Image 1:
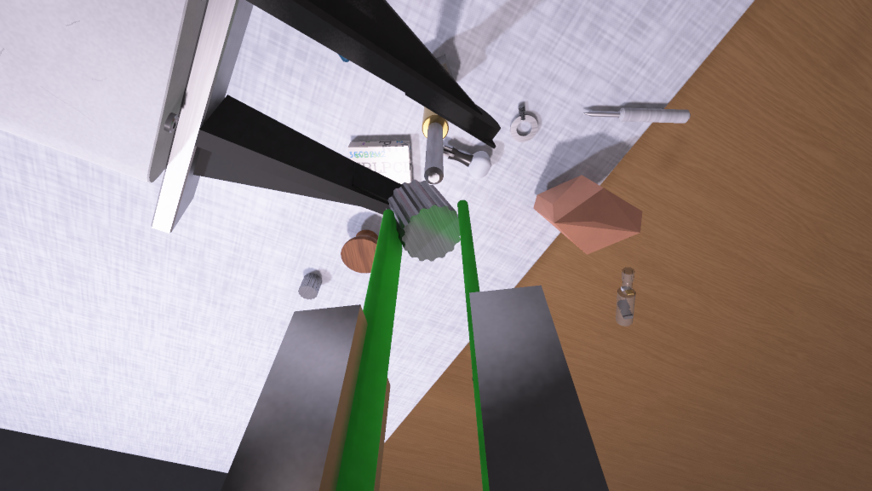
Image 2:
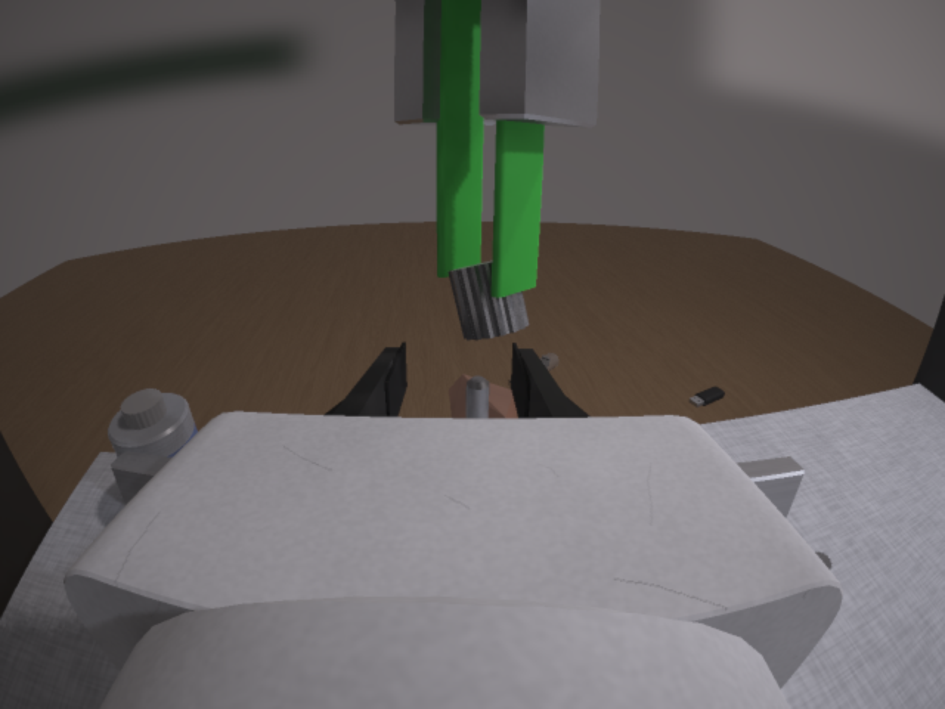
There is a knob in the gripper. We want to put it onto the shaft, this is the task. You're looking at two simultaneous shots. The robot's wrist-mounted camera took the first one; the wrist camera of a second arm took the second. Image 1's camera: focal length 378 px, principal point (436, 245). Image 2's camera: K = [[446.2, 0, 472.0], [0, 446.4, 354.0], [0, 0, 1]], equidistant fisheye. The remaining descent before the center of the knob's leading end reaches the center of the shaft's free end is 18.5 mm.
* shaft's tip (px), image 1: (433, 177)
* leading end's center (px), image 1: (414, 206)
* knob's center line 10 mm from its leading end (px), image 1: (423, 220)
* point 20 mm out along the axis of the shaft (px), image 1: (432, 205)
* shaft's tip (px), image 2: (478, 379)
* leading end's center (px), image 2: (496, 330)
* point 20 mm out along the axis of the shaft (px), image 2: (480, 319)
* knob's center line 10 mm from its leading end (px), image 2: (488, 296)
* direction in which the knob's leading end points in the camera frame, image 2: [0.22, 0.95, 0.21]
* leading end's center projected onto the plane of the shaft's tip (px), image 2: (493, 387)
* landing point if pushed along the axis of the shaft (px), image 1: (417, 180)
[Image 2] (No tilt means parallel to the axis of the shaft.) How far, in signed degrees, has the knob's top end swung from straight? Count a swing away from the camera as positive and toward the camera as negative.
+14°
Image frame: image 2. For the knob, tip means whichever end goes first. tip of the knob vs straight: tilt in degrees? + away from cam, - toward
-14°
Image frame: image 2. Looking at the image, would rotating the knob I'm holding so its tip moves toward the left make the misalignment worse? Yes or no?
No
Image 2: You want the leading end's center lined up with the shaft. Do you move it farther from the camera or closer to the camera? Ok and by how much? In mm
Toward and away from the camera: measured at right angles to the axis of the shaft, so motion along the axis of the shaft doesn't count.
4 mm farther
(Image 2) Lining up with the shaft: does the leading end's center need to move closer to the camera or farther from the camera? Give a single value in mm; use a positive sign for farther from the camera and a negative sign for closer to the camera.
4
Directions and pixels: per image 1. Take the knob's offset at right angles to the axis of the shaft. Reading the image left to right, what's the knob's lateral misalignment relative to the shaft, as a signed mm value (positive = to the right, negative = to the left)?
-6 mm
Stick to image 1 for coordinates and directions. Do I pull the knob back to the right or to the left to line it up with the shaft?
right
